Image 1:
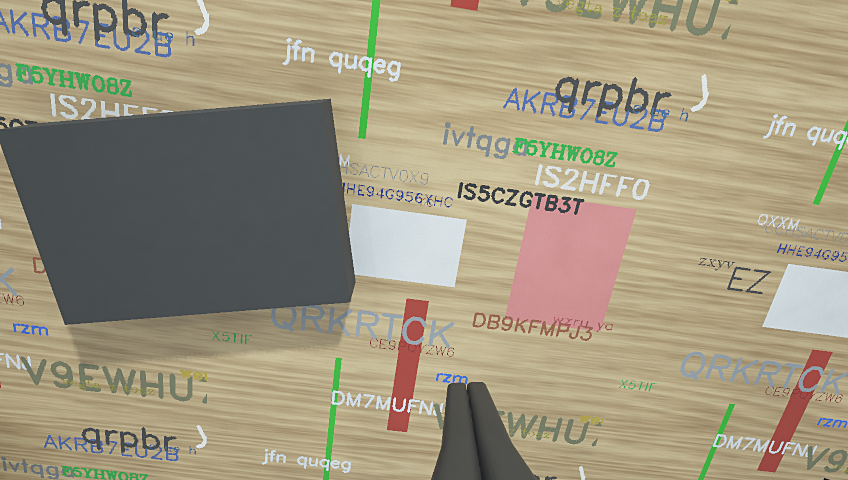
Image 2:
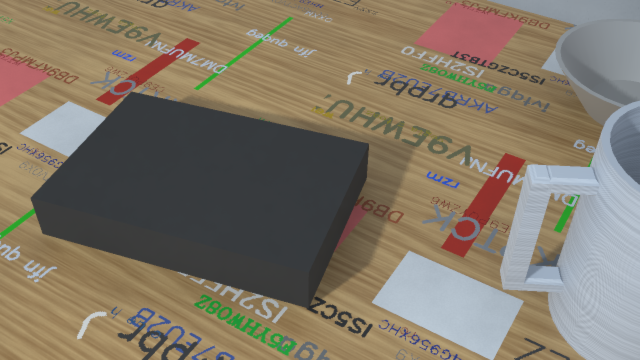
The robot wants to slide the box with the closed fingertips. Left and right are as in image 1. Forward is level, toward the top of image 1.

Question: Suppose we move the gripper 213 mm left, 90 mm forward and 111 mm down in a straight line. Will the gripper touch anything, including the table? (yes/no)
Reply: no
